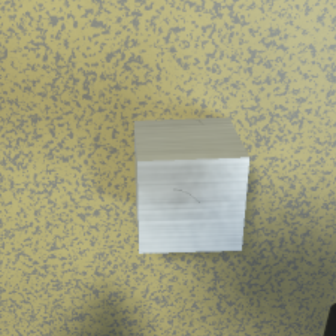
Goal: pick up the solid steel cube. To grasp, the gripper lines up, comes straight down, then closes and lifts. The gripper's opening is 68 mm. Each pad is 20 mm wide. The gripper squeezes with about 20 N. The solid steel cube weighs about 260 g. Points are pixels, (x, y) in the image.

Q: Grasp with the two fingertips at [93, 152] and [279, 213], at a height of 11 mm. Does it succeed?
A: Yes
